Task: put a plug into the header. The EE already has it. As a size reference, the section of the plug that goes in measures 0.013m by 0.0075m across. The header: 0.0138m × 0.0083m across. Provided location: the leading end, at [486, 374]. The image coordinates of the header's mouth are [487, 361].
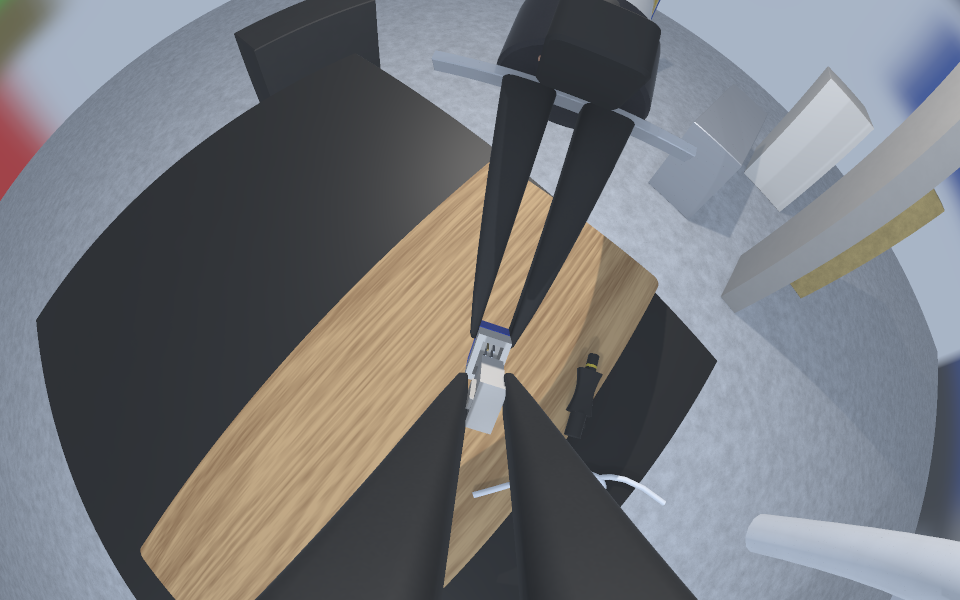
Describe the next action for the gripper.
It's lined up and straight, so guide it straight in.

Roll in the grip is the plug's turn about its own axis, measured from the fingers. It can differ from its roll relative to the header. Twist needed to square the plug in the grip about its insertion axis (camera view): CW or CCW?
CCW

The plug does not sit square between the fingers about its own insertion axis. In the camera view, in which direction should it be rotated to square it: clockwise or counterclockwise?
Counterclockwise
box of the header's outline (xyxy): [471, 341, 503, 380]
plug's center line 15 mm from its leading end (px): [486, 392]
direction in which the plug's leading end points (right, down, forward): [0.03, -0.15, 0.99]
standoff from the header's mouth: 14.5 mm
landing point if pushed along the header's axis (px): [487, 361]
